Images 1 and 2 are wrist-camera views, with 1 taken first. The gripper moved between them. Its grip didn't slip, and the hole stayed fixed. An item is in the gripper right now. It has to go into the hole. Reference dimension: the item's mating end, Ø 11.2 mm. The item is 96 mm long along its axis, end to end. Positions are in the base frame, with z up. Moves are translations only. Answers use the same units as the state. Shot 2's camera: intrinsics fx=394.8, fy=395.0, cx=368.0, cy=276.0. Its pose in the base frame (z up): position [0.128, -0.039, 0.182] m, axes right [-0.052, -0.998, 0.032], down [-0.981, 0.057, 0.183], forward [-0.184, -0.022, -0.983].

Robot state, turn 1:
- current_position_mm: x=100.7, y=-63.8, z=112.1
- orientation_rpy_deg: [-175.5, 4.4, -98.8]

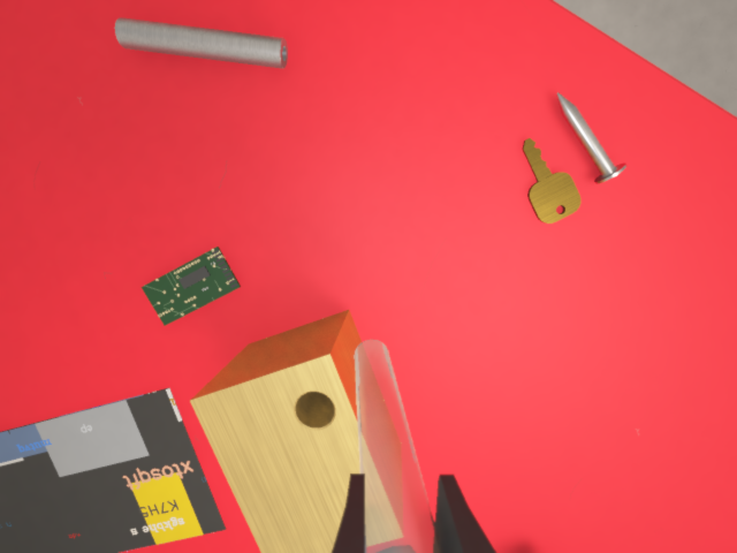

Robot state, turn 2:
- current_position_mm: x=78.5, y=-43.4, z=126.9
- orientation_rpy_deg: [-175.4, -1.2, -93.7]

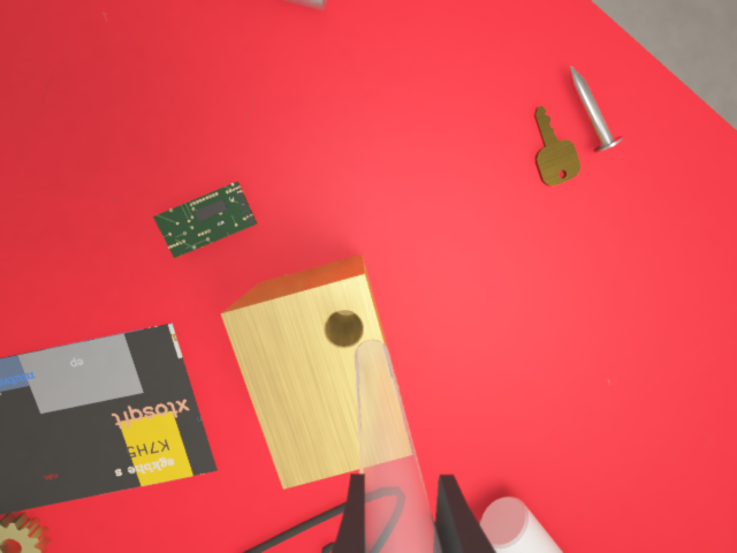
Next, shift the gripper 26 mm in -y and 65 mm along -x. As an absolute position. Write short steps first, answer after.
Now at x=78.5, y=-43.4, z=126.9
Move by x=-65.0, y=-26.0, z=0.0
x: 78.5 - 65.0 = 13.5
y: -43.4 - 26.0 = -69.4
z: 126.9 + 0.0 = 126.9
Answer: x=13.5, y=-69.4, z=126.9

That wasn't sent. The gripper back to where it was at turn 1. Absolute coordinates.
x=100.7, y=-63.8, z=112.1

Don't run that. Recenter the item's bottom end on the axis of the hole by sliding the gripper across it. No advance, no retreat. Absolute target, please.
x=80.9, y=-34.1, z=126.9
